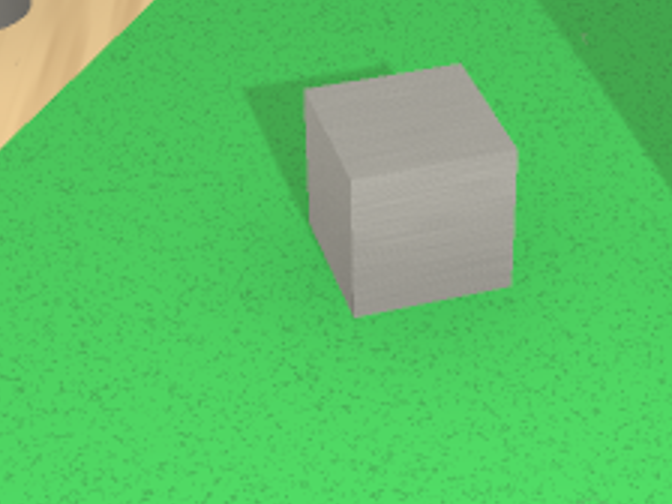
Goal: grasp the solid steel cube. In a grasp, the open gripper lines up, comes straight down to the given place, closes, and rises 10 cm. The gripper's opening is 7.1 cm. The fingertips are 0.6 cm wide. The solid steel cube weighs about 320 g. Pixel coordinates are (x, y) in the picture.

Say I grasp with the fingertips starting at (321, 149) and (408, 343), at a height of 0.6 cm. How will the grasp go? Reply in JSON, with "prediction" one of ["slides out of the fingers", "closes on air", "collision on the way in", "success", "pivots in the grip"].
{"prediction": "success"}
